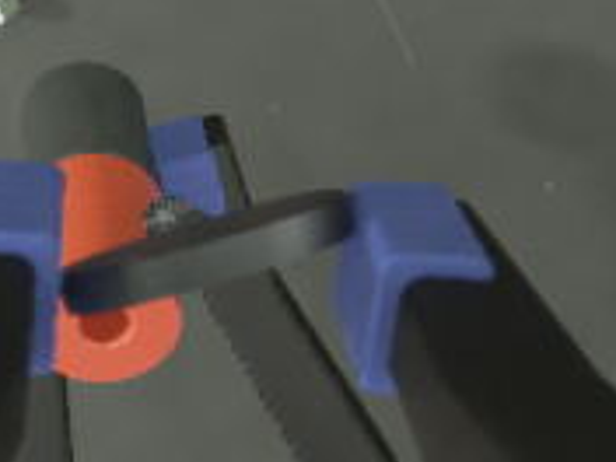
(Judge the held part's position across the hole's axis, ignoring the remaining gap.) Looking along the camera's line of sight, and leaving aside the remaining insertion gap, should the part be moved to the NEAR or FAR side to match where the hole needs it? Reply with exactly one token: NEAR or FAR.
FAR

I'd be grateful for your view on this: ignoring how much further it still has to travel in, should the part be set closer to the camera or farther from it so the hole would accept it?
farther

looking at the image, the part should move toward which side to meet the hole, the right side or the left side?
the left side

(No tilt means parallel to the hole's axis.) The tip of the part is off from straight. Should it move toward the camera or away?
toward
